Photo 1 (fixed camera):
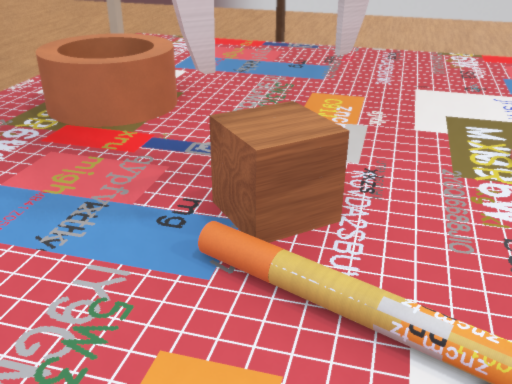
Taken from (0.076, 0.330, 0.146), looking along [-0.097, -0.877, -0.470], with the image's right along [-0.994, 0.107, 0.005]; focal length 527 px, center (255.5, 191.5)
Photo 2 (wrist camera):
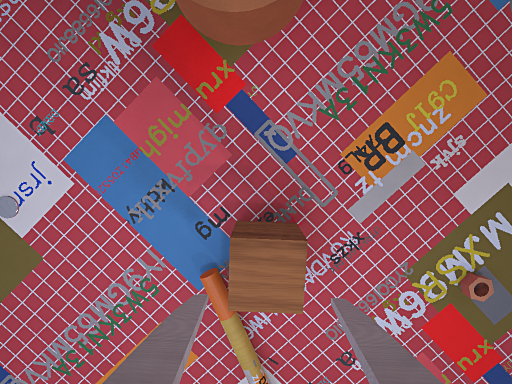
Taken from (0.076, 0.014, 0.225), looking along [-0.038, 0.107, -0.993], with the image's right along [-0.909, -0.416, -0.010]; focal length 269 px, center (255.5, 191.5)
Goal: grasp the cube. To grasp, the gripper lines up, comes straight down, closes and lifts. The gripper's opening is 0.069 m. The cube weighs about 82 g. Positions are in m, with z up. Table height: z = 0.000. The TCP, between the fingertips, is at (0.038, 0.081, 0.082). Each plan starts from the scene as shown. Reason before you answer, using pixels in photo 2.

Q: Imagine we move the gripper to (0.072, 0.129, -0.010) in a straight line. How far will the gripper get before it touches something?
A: Path of the gripper's tip: (269, 298) to (209, 277)
Height above the table: 0.082 m to -0.010 m
After 0.036 m, a finger hits the cube at (294, 288).
Answer: About 0.036 m

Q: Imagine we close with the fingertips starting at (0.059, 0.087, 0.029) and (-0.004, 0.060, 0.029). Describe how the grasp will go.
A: Open fingertips: (238, 258) and (329, 261)
Their height above the table: 0.029 m
Way in: a finger hits the cube at (235, 273).
Answer: A finger hits the cube on the way in.
